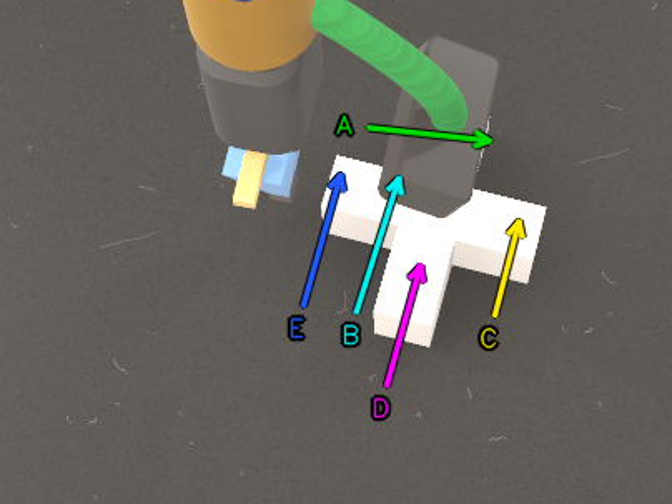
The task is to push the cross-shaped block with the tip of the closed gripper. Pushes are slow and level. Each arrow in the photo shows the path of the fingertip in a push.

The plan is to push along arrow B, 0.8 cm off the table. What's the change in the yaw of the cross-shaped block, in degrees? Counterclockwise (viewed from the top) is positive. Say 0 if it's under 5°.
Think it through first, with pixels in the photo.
The push goes from (356, 312) to (398, 178).
In the photo, it goes mostly up.
The center of mass is at (432, 220). Projected to the push's height, it's at (432, 225).
The push's line passes left of the center of mass.
Pushing up, left of the center of mass, turns it clockwise.
Answer: -31
